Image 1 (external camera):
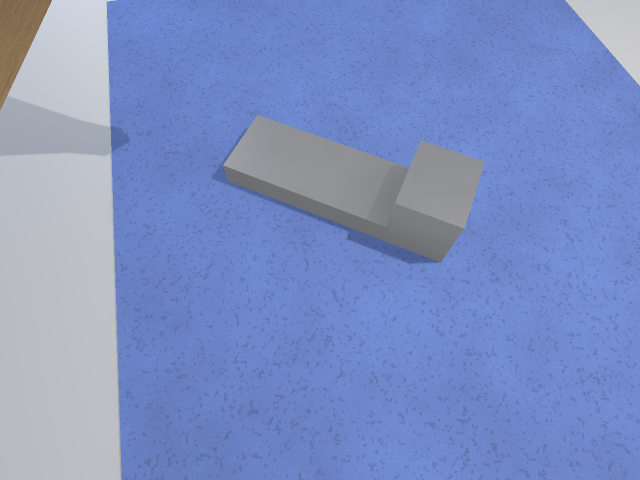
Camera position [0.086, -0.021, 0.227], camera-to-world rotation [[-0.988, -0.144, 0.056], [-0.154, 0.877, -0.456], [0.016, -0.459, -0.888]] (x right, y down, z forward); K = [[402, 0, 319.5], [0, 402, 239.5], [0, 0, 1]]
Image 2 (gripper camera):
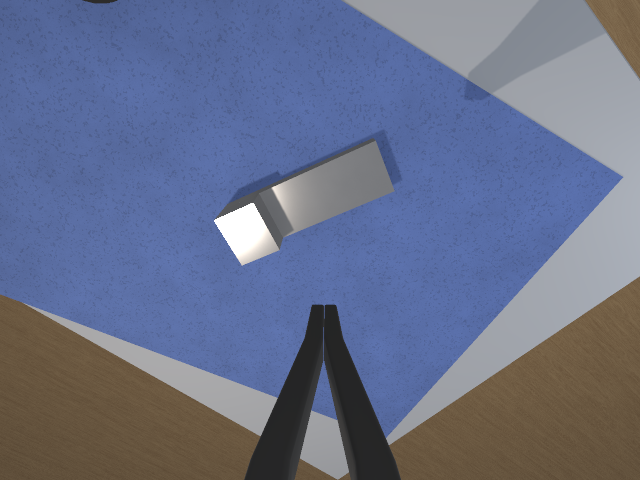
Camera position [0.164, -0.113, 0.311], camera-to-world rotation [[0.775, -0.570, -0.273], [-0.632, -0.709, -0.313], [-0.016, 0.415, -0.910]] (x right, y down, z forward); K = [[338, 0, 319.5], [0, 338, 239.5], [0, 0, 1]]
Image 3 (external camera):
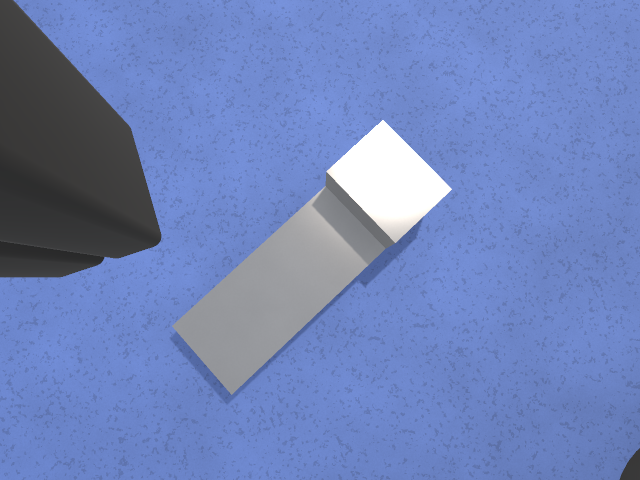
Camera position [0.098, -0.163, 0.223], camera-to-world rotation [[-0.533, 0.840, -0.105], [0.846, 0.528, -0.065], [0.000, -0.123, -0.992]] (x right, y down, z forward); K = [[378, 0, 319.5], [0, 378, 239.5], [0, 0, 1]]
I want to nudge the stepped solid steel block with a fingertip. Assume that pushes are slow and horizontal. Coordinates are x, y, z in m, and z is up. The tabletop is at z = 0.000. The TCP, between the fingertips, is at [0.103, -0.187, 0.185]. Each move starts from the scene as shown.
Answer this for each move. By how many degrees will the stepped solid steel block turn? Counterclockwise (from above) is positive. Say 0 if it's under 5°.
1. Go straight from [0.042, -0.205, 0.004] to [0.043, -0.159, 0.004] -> -26
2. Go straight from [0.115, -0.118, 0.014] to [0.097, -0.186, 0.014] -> -29
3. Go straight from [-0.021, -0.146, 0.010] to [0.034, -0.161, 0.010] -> 0
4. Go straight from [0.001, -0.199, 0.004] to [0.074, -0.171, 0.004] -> -23
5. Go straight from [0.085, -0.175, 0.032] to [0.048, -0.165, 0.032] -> 0
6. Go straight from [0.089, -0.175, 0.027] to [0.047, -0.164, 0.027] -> 0
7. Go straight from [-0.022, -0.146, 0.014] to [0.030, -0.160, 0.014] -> 0
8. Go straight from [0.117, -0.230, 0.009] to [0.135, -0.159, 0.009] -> 37
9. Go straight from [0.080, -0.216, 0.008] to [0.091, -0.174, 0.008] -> 25
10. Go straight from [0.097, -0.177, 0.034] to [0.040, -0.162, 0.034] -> 0
